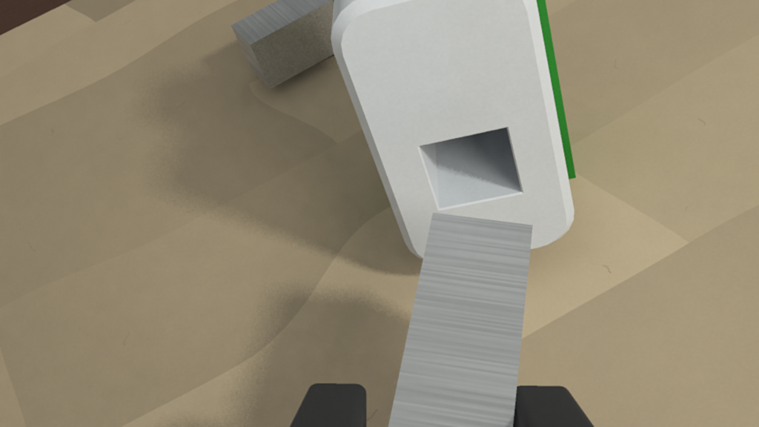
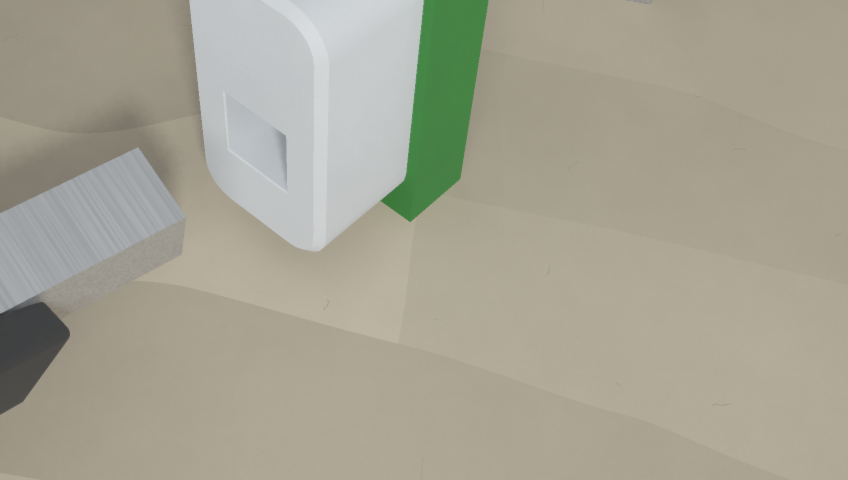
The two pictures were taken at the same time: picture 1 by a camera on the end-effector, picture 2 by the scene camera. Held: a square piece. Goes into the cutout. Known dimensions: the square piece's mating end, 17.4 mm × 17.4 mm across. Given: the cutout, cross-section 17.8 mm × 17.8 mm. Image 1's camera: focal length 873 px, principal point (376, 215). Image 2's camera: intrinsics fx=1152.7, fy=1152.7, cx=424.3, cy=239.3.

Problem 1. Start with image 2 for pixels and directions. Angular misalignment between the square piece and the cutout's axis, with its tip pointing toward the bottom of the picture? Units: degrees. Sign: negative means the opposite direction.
+9

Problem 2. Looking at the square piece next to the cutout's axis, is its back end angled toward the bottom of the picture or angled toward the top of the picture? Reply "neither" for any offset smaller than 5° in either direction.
Up

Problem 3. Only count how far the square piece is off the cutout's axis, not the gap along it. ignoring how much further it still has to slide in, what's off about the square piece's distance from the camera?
it's too close

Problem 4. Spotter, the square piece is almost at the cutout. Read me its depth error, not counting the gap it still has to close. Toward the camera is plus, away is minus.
+3 mm

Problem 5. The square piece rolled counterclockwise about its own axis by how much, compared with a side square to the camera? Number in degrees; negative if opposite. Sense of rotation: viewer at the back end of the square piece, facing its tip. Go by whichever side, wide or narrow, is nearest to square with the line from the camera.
+23

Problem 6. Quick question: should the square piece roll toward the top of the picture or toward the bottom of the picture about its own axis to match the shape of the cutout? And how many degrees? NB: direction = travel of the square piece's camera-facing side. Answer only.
Up, 15°

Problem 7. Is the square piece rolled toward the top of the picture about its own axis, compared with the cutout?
No

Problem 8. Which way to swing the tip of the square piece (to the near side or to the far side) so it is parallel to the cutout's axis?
Far side

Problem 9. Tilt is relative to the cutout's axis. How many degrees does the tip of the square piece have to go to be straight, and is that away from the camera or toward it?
7°, away from the camera
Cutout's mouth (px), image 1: (471, 170)
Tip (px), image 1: (479, 251)
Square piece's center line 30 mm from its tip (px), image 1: (457, 392)
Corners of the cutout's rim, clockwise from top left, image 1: (419, 147), (506, 128), (521, 192), (439, 209)
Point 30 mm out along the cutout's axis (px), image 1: (483, 278)
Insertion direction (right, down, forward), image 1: [0.01, -0.69, 0.73]
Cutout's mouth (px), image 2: (255, 143)
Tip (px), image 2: (160, 202)
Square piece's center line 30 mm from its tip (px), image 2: (20, 273)
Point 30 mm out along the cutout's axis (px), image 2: (147, 222)
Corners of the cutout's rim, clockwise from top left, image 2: (223, 92), (285, 136), (286, 192), (228, 149)
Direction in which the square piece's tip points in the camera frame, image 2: [0.78, -0.46, 0.43]
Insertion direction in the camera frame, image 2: [0.64, -0.57, 0.51]
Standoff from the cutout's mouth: 0.026 m
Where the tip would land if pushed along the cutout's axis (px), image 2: (255, 133)
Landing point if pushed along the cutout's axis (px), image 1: (469, 158)
